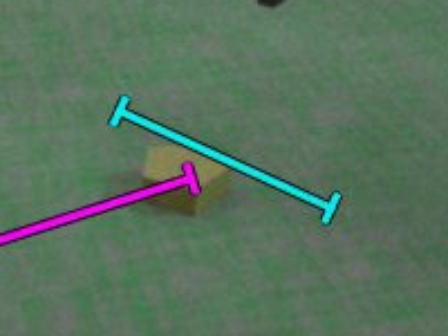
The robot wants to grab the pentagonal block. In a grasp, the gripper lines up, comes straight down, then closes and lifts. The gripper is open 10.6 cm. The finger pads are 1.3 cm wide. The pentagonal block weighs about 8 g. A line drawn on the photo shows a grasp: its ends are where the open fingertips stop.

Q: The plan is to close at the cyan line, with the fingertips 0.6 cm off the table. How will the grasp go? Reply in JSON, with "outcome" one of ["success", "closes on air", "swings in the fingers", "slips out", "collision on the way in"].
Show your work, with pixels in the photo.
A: Open fingertips: (119, 111) and (331, 208)
Way in: clear.
The fingers overlap it by 0.7 cm from their tips.
They meet a corner or a slope.
That's too steep for friction to hold.
Answer: {"outcome": "slips out"}
